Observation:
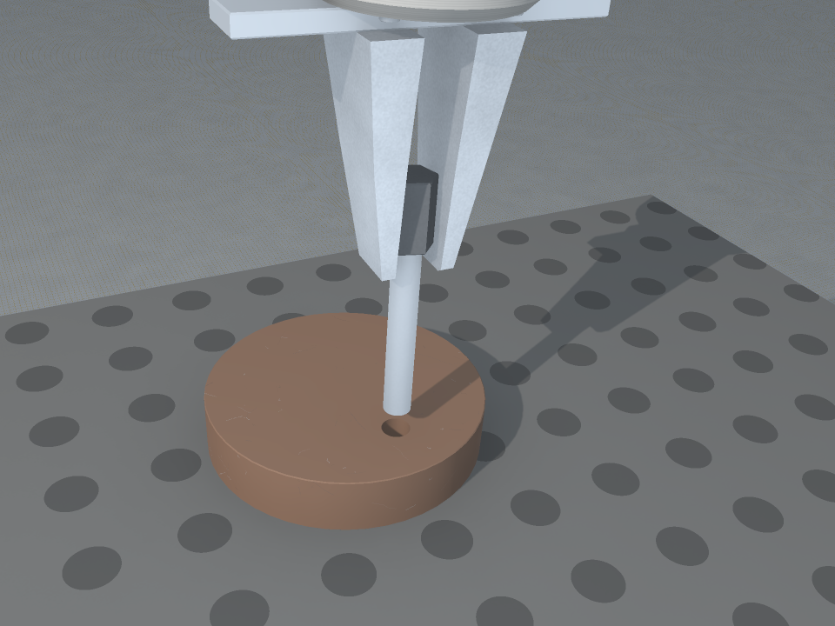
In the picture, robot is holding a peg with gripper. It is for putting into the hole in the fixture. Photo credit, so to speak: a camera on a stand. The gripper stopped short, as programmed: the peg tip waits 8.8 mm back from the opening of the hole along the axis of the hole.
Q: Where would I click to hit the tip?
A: [396, 407]
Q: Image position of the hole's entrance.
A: [395, 427]
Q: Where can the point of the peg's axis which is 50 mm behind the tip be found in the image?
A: [405, 277]
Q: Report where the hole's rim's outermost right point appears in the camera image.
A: [410, 428]
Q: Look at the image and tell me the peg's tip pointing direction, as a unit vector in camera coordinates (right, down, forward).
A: [-0.06, 0.85, 0.53]
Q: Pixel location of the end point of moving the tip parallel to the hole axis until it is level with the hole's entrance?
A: [395, 427]
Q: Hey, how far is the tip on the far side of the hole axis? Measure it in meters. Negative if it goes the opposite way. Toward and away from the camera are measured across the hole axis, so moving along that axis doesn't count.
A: +0.0002
